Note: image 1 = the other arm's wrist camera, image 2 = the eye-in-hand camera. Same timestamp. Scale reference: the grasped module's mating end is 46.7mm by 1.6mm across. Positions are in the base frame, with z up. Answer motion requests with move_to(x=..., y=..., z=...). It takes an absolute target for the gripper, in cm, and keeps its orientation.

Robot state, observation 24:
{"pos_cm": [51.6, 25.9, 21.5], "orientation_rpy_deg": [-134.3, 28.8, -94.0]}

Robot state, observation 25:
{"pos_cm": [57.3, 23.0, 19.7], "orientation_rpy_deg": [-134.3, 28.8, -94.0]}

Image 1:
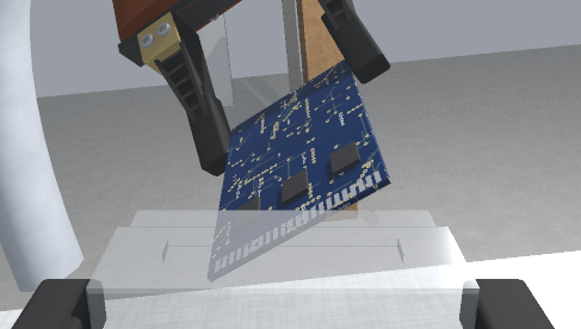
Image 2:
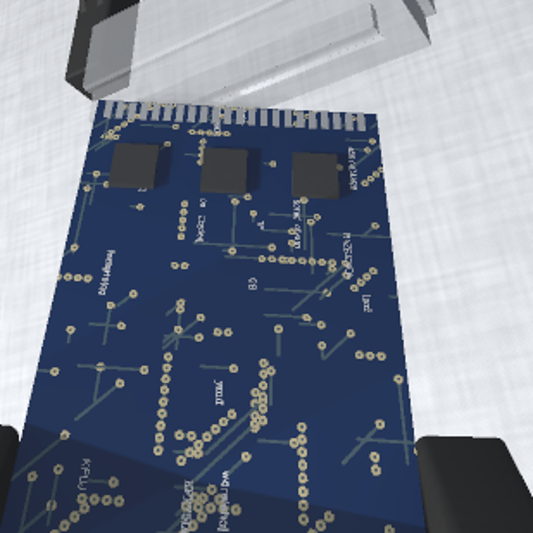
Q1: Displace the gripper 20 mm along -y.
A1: move_to(x=57.3, y=21.0, z=19.7)
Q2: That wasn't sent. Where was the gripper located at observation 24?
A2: [51.6, 25.9, 21.5]
